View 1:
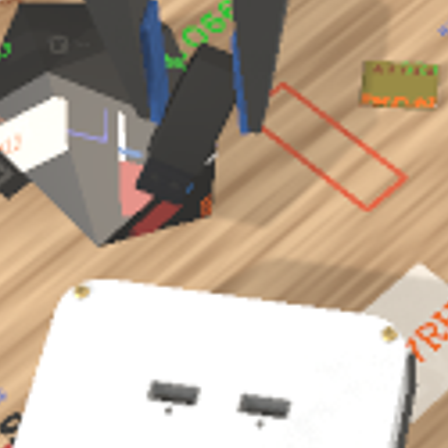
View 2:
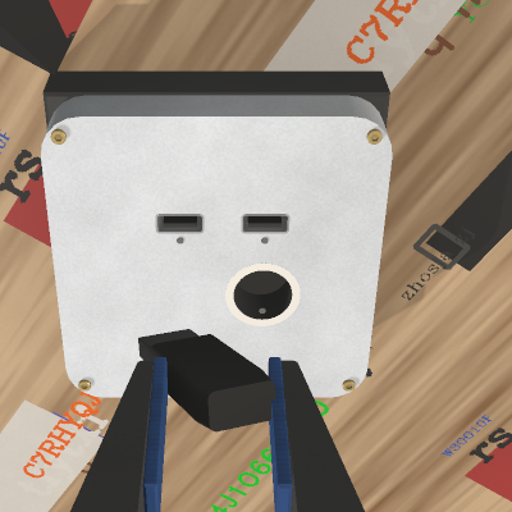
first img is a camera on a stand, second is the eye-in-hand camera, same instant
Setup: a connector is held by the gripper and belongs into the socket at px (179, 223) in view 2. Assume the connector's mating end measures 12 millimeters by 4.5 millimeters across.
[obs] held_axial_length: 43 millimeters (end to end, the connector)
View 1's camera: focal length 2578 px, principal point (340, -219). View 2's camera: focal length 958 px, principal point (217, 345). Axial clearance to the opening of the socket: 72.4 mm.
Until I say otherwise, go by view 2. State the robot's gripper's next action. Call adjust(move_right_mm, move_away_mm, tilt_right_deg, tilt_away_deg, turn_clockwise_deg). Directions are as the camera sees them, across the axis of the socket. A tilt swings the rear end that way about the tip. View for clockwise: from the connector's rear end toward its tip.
adjust(1.6, 10.6, -20, 21, 0)
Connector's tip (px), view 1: (157, 193)
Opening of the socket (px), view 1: (173, 393)
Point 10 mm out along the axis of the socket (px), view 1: (170, 372)
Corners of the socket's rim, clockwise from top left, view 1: (152, 381), (199, 388), (194, 405), (147, 398)
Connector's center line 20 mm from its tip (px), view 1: (187, 132)
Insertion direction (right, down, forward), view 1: [0.03, 0.72, 0.70]
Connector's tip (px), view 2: (164, 342)
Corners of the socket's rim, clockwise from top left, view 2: (157, 215), (201, 215), (202, 231), (157, 231)
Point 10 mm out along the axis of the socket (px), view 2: (178, 241)
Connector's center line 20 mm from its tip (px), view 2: (196, 368)
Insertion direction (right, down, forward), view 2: [0.00, -0.59, 0.81]
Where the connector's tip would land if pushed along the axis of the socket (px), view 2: (176, 189)
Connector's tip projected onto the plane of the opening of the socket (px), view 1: (180, 358)
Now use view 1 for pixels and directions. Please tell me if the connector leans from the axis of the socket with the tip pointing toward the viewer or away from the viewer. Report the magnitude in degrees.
Toward, 11°
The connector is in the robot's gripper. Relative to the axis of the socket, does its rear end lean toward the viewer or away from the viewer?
Away
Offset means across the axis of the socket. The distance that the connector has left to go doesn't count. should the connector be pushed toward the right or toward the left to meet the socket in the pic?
toward the left
